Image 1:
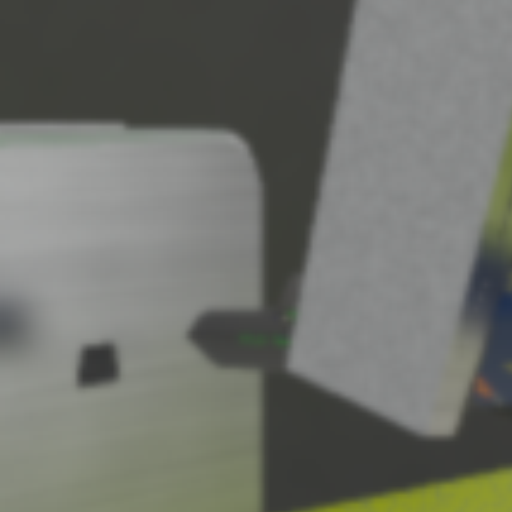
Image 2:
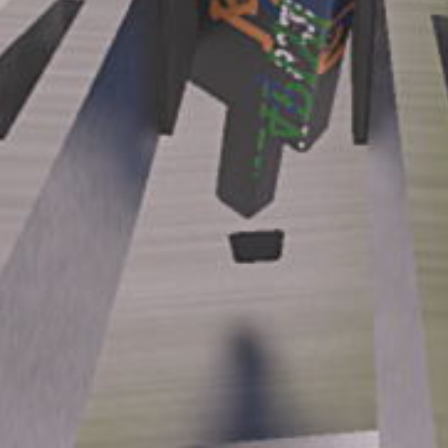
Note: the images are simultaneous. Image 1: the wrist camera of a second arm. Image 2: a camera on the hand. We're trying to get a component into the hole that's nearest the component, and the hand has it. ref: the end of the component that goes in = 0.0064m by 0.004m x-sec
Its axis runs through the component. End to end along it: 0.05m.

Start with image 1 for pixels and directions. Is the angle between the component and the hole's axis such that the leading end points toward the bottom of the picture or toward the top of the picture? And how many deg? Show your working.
Leading end at (205, 337)
30 mm back along its center line: (427, 339)
If it were straight, that would be at (447, 358)
The difference has a component of 16.9 px toward the top of the picture
At about 10.68 px/mm, that's 16.9 / 10.68 = 1.6 mm
Its tail end leans asin(1.6 / 30) = 3° that way, so its leading end points toward the bottom of the picture
Final answer: down, 3°

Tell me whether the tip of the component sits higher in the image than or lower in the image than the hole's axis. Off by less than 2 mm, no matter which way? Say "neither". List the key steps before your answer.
Leading end at (205, 337), hole at (98, 364)
Gap along the axis ≈ 13.3 mm
Pushed straight in, it lands at (110, 329)
Its miss has a component of 36.7 px toward the top of the picture
Scale that way ≈ 9.48 px/mm
Offset = 36.7 / 9.48 = 3.9 mm
Final answer: higher

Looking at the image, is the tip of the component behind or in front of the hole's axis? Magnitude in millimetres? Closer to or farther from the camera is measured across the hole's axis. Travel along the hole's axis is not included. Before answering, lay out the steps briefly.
Image 1: leading end at (205, 337), hole at (98, 364)
Image 2: leading end at (241, 200), hole at (256, 246)
Let g be the gap along the axis, d the offset away from image 1's camera, and s the offset downward in image 1
s ≈ -3.9 mm
In image 1 it looks 10.7 mm out along the axis: 0.74 g + 0.67 d + 0.01 s = 10.7
In image 2 it looks -1.7 mm across the axis (right is positive): -0.99 d + 0.11 s = -1.7
Solving: g = 13.3 mm, d = 1.3 mm
Final answer: behind, 1.3 mm

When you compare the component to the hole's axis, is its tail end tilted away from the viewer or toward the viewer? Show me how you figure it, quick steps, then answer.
Leading end at (205, 337)
30 mm back along its center line: (427, 339)
If it were straight, that would be at (447, 358)
The difference has a component of 19.0 px toward the viewer
At about 5.76 px/mm, that's 19.0 / 5.76 = 3.3 mm
Its tail end leans asin(3.3 / 30) = 6° that way, so its leading end points away from the viewer
Final answer: toward

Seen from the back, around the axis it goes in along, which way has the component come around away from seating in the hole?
Clockwise

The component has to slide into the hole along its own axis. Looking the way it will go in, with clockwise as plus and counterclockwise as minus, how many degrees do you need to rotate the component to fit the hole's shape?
-39°
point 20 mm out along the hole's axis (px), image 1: (244, 379)
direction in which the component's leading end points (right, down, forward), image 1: [-0.74, 0.12, 0.66]
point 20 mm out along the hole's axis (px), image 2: (256, 133)
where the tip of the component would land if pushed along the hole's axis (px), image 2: (242, 273)
